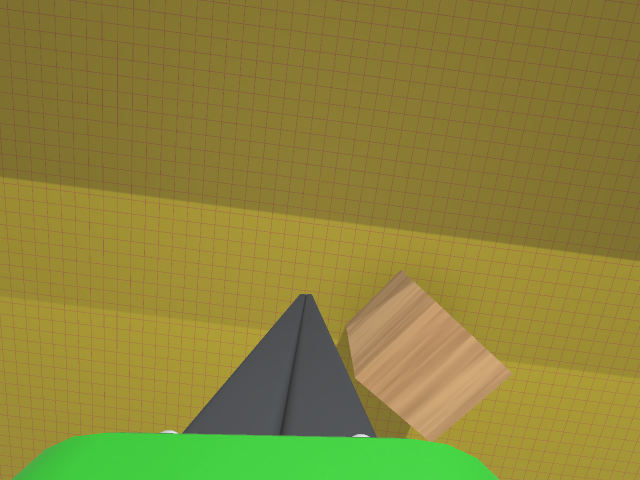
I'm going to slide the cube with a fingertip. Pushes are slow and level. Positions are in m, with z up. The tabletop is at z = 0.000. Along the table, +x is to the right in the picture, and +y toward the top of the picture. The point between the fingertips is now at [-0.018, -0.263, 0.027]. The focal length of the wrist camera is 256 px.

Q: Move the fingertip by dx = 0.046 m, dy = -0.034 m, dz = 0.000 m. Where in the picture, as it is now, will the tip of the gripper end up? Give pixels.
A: [380, 352]

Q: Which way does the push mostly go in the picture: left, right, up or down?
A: right

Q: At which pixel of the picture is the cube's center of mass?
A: [414, 344]

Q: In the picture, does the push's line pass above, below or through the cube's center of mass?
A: Below it

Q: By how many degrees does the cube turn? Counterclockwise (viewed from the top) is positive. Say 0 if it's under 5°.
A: 23
